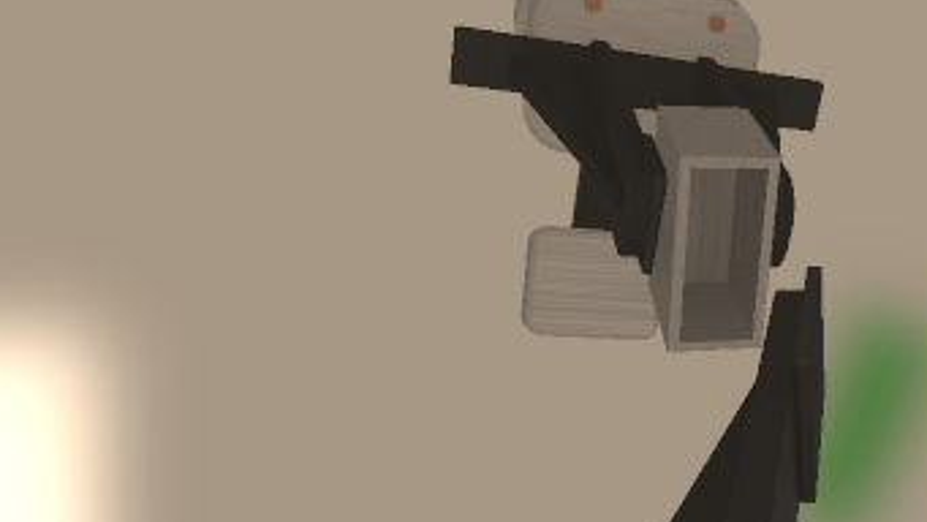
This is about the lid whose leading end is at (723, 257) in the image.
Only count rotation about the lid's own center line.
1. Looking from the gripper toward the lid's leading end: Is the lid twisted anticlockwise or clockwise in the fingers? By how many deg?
clockwise, 6°

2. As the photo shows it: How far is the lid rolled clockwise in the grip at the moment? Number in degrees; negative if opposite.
-6
